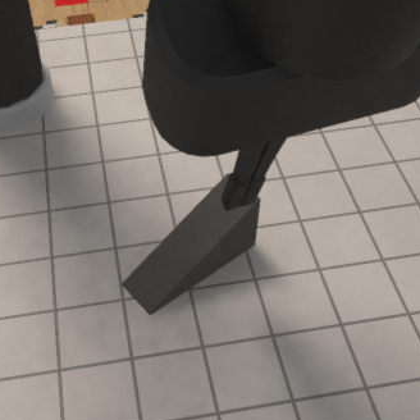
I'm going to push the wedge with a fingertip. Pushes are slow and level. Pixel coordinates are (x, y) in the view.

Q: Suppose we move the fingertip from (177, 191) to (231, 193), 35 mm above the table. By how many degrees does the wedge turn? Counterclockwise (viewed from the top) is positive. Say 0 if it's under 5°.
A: -19

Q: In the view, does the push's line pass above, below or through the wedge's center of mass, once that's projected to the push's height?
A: Above it

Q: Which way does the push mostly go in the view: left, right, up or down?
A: right
